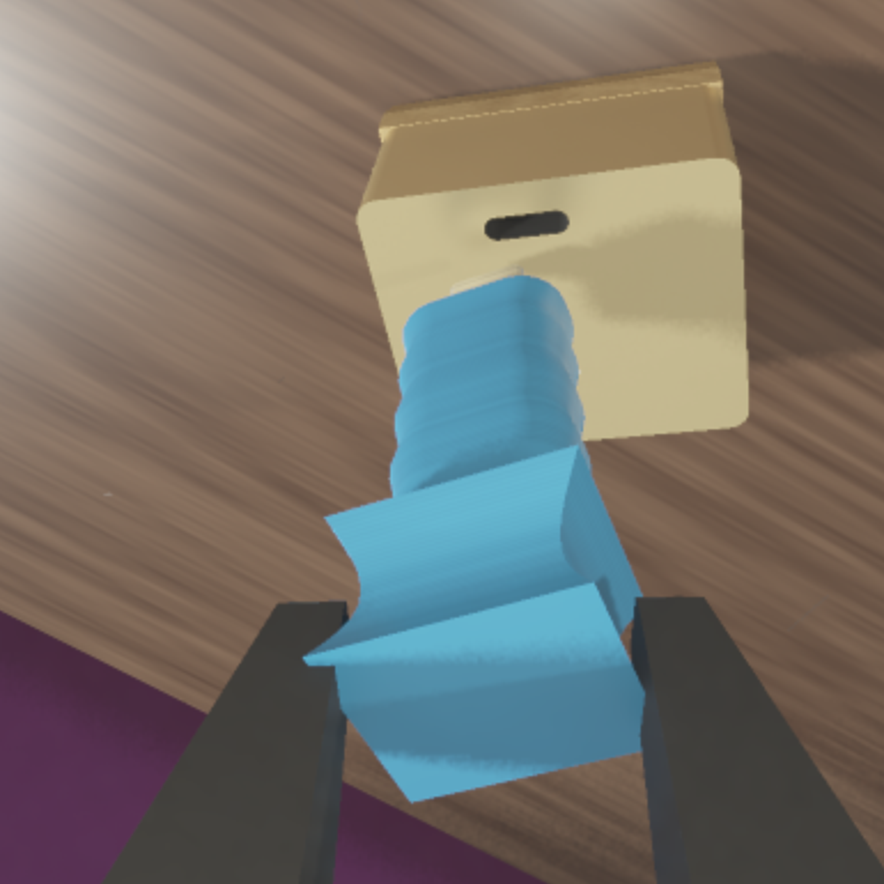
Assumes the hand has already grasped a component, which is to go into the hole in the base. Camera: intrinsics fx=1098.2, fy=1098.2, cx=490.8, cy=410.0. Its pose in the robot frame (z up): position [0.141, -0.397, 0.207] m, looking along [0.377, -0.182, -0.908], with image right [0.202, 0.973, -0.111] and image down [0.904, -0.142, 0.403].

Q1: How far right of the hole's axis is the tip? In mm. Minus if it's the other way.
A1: -5.0
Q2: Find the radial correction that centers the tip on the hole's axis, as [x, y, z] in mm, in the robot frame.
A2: [-4.1, 6.7, 1.1]
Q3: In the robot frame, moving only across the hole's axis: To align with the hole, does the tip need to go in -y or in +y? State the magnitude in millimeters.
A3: +y, 6.7 mm
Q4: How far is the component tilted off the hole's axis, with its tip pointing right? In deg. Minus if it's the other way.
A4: -5
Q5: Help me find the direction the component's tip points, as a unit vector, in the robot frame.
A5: [-0.27, -0.06, -0.96]
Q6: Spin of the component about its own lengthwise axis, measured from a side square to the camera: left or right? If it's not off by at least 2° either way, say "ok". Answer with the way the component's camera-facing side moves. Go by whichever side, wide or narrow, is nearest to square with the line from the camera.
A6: left
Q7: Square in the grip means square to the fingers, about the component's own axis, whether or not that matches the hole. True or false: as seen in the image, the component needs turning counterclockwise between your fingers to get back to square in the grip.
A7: False
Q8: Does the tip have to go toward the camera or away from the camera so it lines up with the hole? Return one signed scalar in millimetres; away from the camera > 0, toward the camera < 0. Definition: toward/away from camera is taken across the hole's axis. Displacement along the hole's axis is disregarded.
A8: -6.1
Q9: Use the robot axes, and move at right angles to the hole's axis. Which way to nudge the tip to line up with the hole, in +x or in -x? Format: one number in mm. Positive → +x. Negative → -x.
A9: -4.1
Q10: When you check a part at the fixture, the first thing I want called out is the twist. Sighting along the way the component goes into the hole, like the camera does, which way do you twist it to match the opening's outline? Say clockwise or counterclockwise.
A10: clockwise
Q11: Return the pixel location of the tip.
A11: (487, 279)
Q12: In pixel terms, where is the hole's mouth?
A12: (526, 225)
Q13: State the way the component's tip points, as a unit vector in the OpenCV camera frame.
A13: [-0.01, -0.62, 0.78]
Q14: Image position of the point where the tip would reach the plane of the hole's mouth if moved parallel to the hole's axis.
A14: (491, 255)
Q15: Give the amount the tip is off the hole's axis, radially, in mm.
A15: 7.9 mm
